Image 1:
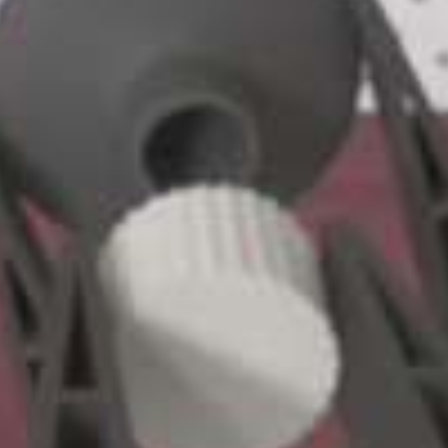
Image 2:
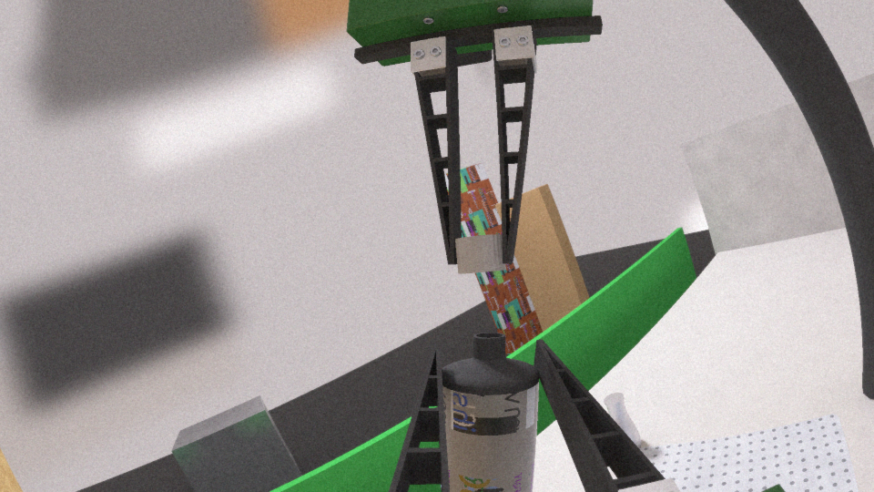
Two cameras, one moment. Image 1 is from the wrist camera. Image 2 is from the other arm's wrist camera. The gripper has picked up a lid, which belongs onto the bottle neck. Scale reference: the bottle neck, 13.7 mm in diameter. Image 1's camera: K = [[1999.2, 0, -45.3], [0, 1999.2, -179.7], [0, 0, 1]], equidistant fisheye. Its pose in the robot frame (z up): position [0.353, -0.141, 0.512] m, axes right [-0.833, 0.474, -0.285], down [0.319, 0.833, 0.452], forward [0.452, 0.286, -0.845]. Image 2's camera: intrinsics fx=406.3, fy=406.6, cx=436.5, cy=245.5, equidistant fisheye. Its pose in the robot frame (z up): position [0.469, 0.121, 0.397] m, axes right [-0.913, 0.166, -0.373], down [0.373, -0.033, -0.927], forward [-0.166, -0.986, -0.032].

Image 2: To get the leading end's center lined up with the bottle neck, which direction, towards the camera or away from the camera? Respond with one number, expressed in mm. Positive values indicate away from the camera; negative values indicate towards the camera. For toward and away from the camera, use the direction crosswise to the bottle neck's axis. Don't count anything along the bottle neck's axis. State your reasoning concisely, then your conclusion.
Image 2: leading end at (482, 271), bottle neck at (489, 335)
Image 1: leading end at (206, 283), bottle neck at (196, 153)
Let g be the gap along the axis, d the offset away from image 2's camera, and s the offset to the right in image 2
s ≈ -2.9 mm
In image 2 it looks 26.9 mm out along the axis: 0.98 g + 0.19 d = 26.9
In image 1 it looks 11.6 mm out along the axis: 0.48 g - 0.87 d + 0.1 s = 11.6
Solving: g = 27.2 mm, d = 1.3 mm
=> -1.3
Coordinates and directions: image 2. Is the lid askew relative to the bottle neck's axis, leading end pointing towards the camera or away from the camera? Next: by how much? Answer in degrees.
Towards, 1°
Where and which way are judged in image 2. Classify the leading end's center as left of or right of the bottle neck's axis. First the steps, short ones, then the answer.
Leading end at (482, 271), bottle neck at (489, 335)
Gap along the axis ≈ 27.2 mm
Pushed straight on, it lands at (482, 334)
Its miss has a component of 6.8 px left
Scale that way ≈ 2.34 px/mm
Offset = 6.8 / 2.34 = 2.9 mm
=> Left
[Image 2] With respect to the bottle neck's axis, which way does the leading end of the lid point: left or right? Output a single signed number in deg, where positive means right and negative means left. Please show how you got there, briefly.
Leading end at (482, 271)
10 mm back along its center line: (480, 248)
If it were straight, that would be at (481, 248)
The difference has a component of 1.8 px left
At about 2.35 px/mm, that's 1.8 / 2.35 = 0.8 mm
Its back end leans asin(0.8 / 10) = 5° that way, so its leading end points right
=> 5
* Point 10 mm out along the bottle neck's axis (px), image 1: (211, 199)
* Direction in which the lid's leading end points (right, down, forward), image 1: [0.04, -0.31, 0.95]
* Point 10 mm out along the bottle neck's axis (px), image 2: (489, 312)
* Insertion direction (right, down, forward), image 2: [0.01, 1.00, -0.03]
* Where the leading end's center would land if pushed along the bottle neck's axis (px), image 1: (166, 148)
